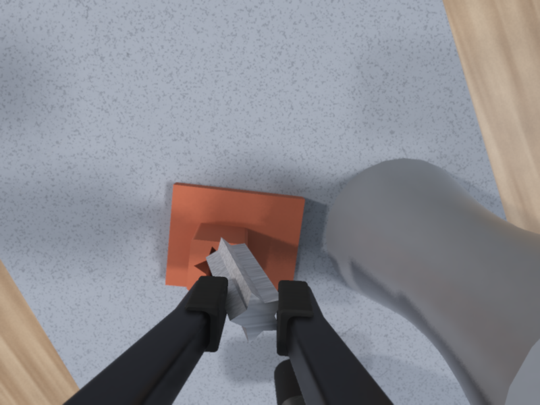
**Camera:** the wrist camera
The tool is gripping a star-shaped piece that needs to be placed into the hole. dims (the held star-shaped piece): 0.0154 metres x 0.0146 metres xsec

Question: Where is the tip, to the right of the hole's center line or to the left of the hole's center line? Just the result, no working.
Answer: Right
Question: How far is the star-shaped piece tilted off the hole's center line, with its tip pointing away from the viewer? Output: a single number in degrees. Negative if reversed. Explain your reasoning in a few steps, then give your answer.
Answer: Tip at (227, 256)
30 mm back along its center line: (246, 293)
If it were straight, that would be at (222, 289)
The difference has a component of 2.1 px away from the viewer
At about 3.11 px/mm, that's 2.1 / 3.11 = 0.7 mm
Its back end leans asin(0.7 / 30) = 1° that way, so its tip points toward the viewer
So: -1
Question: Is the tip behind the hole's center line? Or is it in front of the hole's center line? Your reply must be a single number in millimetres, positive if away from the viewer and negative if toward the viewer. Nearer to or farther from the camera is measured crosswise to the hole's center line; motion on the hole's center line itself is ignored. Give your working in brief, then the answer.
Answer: Tip at (227, 256), hole at (217, 268)
Gap along the axis ≈ 20.2 mm
Pushed straight in, it lands at (229, 240)
Its miss has a component of 29.3 px toward the viewer
Scale that way ≈ 2.23 px/mm
Offset = 29.3 / 2.23 = 13.1 mm
So: -13.1
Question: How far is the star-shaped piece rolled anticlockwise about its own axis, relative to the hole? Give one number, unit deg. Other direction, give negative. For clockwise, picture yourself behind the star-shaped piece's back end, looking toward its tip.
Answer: 4
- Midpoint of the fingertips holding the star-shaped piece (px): (252, 298)
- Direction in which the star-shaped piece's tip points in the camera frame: [-0.30, -0.25, 0.92]
